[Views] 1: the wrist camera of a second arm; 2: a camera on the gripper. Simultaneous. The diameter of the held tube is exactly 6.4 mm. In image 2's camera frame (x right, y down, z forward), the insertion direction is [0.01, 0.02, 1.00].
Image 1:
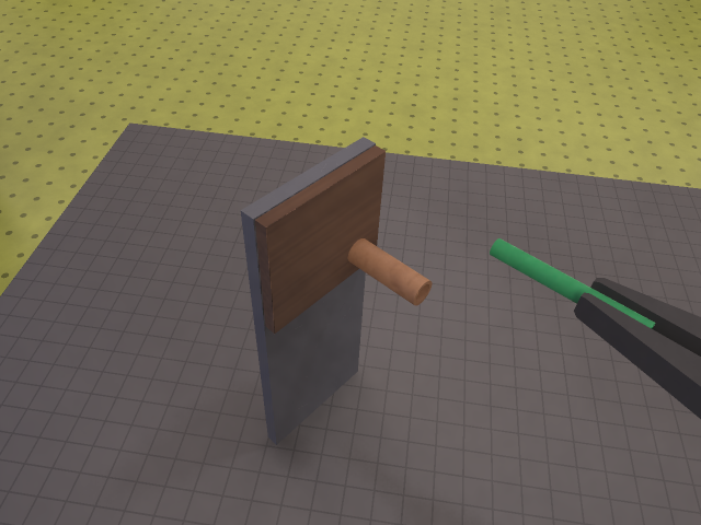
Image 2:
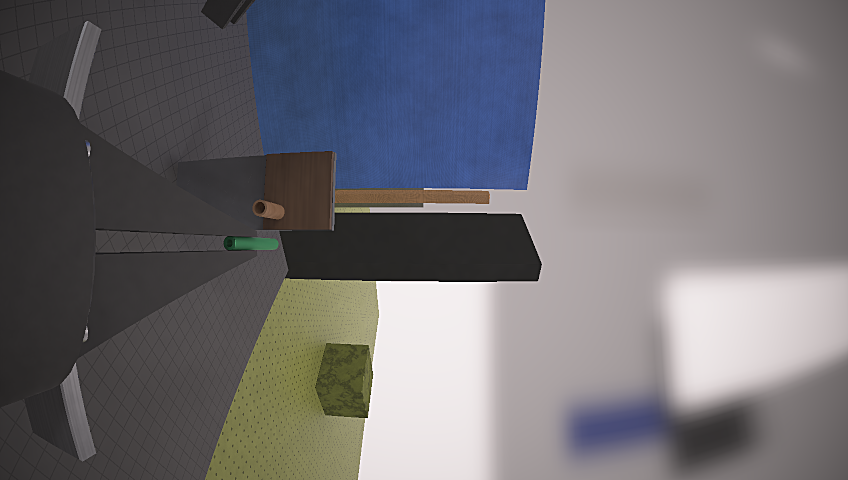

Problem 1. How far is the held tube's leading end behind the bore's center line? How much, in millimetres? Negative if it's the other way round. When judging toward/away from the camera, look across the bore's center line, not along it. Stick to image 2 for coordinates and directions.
-17.3

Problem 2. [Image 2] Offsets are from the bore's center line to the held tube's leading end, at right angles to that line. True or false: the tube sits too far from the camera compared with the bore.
False

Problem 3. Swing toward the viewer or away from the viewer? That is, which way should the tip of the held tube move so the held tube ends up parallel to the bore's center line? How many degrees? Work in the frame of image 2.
1.2° toward
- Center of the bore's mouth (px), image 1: (422, 293)
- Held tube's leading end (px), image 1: (495, 246)
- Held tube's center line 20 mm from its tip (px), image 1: (548, 276)
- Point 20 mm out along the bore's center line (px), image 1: (471, 325)
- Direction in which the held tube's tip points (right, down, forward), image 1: [-0.74, -0.48, 0.47]
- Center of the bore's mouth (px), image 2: (259, 207)
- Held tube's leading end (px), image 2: (273, 244)
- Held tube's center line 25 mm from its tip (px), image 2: (255, 243)
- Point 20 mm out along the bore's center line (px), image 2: (245, 204)
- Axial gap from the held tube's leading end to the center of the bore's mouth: 11.4 mm
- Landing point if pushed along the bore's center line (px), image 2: (280, 244)
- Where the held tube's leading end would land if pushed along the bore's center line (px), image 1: (466, 230)
